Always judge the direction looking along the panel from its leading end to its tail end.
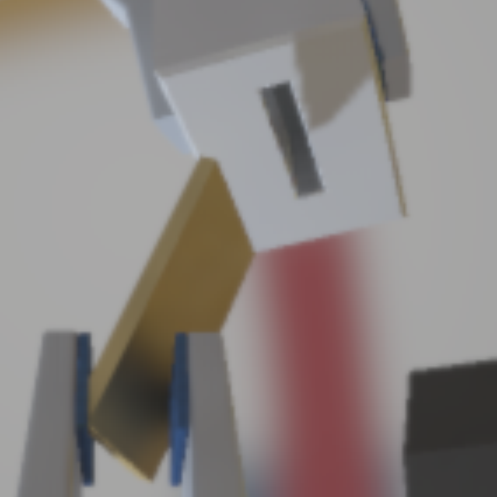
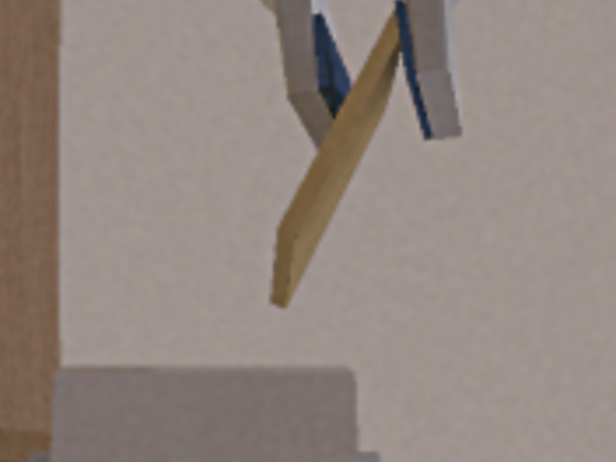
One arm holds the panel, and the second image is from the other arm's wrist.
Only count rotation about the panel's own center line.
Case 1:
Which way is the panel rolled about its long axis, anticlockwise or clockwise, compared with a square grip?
clockwise
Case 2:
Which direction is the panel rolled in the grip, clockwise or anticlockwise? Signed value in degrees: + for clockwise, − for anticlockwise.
21
